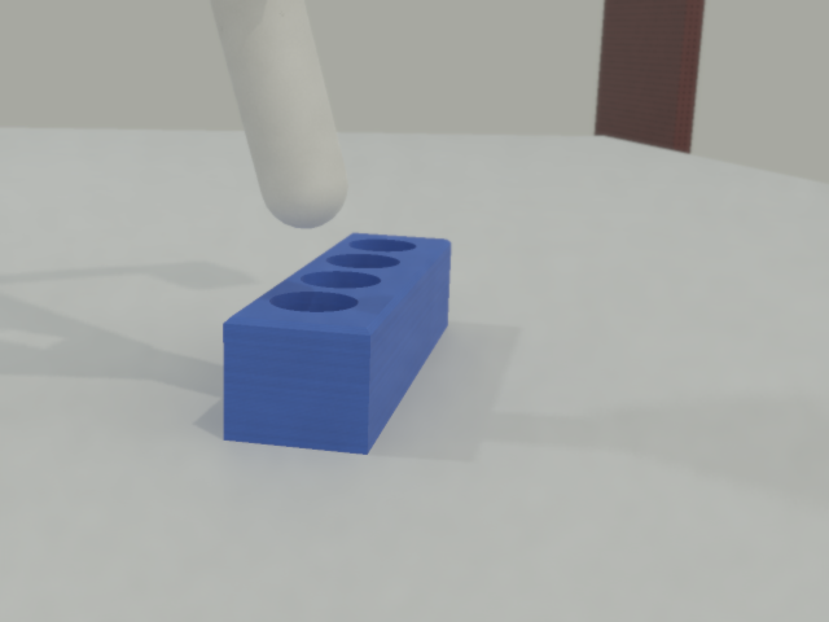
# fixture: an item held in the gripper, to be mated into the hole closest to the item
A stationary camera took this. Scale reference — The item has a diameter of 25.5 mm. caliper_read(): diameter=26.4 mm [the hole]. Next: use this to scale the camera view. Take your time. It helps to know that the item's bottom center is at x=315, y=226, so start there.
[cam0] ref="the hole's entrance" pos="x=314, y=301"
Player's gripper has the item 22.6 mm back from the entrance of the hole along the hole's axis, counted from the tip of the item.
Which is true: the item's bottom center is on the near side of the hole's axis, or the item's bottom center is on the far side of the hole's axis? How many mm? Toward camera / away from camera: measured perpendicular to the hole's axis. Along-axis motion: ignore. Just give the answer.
Far side, 0.1 mm
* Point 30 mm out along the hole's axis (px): x=315, y=201
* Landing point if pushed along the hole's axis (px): x=313, y=301
